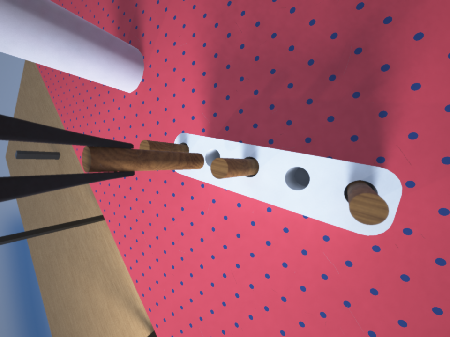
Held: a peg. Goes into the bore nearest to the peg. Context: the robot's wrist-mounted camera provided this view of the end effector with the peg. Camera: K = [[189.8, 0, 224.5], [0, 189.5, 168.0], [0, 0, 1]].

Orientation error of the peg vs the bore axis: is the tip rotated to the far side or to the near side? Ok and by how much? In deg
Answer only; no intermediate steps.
near side, 6°
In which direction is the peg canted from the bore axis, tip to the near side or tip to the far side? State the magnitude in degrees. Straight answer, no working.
near side, 6°
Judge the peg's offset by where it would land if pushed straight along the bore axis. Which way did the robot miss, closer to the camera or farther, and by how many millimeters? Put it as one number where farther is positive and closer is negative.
-1.9 mm
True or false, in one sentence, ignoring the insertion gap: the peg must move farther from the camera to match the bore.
True, it must move farther from the camera.
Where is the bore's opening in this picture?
x=212, y=158
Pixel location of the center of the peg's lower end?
x=198, y=161
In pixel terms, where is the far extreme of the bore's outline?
x=205, y=157
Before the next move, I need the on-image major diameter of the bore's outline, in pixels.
18 px
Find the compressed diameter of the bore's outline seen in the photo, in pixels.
15 px
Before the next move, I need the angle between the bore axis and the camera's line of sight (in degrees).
36°
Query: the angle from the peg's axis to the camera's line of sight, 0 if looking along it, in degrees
46°
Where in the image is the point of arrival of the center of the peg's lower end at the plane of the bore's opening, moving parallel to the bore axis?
x=214, y=161
